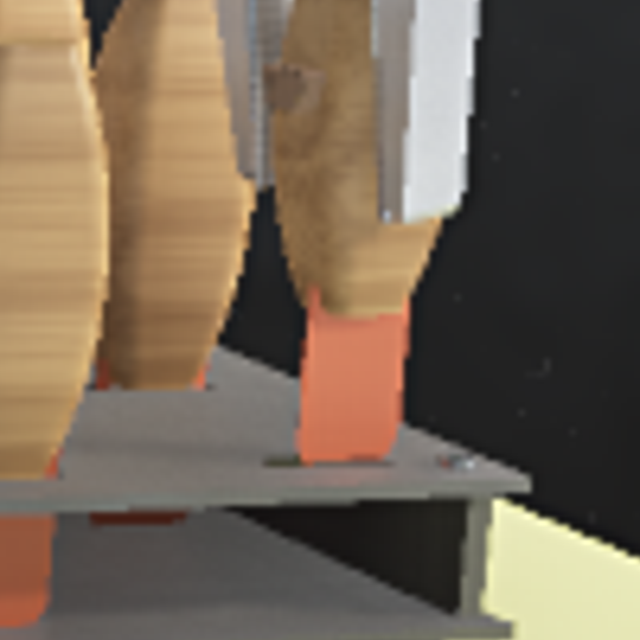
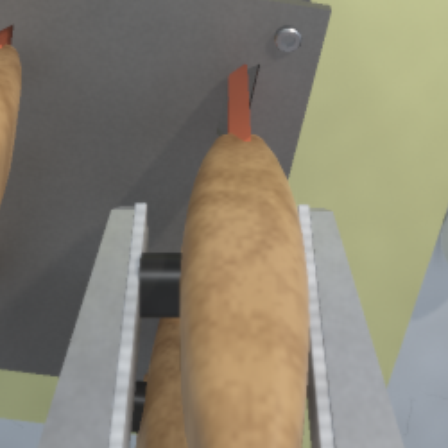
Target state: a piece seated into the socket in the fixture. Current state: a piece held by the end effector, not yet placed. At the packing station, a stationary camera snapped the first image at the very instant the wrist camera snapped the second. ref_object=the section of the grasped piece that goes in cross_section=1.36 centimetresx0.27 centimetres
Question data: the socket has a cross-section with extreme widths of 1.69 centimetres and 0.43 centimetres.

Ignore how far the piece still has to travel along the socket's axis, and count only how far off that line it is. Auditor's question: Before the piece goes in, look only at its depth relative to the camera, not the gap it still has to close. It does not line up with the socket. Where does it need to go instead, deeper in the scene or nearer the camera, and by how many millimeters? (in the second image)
Deeper in the scene, 2.4 mm
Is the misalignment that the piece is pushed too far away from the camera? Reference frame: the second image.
No
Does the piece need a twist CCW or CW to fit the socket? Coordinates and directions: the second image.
It needs a 9° twist CW.
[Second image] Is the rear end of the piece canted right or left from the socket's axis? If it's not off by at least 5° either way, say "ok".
ok
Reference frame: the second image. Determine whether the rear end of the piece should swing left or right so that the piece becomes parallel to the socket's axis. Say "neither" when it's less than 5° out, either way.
neither
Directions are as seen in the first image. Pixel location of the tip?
(337, 457)
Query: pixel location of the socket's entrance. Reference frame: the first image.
(319, 460)
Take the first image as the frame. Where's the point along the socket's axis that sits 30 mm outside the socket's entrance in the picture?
(345, 174)
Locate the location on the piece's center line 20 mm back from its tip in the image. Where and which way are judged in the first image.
(354, 268)
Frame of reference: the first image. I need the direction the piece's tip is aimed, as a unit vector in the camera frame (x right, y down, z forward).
[-0.08, 0.98, 0.17]
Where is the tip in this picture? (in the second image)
(236, 95)
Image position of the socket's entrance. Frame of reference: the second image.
(235, 108)
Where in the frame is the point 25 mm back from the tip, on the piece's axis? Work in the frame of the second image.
(240, 214)
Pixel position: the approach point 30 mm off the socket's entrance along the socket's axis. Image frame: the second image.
(239, 260)
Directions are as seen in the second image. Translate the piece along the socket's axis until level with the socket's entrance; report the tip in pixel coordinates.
(236, 94)
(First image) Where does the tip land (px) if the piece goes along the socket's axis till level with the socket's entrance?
(337, 458)
